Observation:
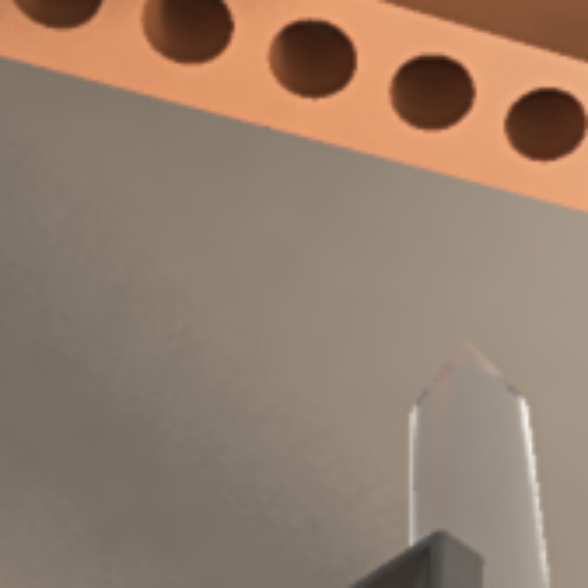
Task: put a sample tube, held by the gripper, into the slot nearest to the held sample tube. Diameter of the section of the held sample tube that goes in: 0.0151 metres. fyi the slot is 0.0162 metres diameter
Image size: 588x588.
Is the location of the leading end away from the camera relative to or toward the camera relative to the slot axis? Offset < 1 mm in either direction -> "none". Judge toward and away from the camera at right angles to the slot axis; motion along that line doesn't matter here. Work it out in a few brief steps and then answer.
Leading end at [465, 355], slot at [432, 93]
Gap along the axis ≈ 74.9 mm
Pushed straight in, it lands at [449, 112]
Its miss has a component of 20.7 px away from the camera
Scale that way ≈ 4.76 px/mm
Offset = 20.7 / 4.76 = 4.3 mm
Answer: Away
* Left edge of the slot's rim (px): [389, 95]
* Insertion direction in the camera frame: [-0.10, -0.48, 0.87]
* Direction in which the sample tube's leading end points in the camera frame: [-0.10, -0.48, 0.87]
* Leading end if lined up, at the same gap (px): [442, 331]
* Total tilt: 0°
